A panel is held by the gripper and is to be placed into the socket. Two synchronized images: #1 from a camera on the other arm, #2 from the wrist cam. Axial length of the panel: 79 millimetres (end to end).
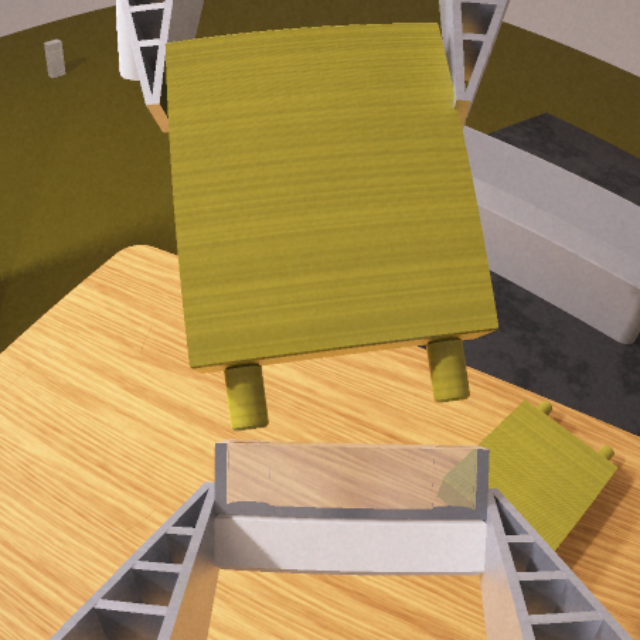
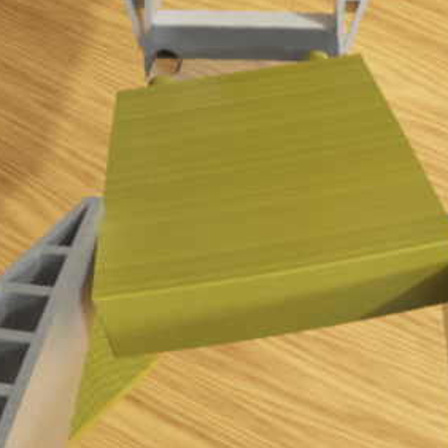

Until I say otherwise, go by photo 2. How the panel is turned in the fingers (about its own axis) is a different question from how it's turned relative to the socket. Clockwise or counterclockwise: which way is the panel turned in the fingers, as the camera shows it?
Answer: counterclockwise
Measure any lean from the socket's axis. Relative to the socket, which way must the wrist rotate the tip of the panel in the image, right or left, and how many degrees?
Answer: Right, 9 degrees
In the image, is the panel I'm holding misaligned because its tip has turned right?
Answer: No
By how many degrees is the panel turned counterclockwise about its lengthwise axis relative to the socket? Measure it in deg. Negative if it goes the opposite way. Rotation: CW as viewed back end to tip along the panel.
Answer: 7
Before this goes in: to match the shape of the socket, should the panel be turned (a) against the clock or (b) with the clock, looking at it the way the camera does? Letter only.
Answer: b
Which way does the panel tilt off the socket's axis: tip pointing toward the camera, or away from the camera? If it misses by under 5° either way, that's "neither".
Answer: neither
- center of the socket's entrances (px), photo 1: [352, 445]
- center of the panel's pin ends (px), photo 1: [353, 415]
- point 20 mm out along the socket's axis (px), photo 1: [354, 339]
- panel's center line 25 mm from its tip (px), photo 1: [335, 285]
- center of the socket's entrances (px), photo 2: [240, 64]
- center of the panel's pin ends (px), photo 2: [238, 74]
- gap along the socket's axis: 5.7 mm
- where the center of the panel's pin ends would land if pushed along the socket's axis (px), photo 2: [239, 64]
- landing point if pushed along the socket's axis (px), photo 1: [352, 445]
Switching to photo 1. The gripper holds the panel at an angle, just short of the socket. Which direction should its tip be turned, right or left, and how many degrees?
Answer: Left, 9 degrees
